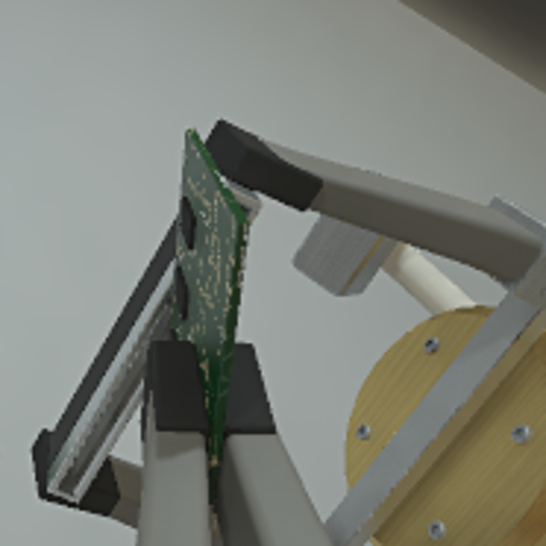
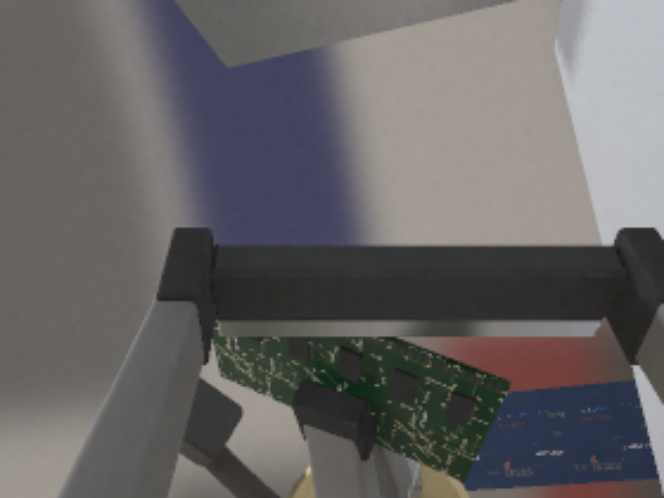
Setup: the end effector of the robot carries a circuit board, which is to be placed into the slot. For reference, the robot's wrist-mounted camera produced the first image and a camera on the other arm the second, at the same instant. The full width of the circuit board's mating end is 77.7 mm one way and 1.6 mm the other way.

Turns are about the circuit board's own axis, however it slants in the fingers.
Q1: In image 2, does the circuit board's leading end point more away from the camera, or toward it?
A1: toward
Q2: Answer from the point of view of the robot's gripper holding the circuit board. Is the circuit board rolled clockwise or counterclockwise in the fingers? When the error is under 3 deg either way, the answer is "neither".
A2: neither
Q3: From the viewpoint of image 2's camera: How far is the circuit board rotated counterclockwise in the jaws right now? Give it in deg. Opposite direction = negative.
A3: 0
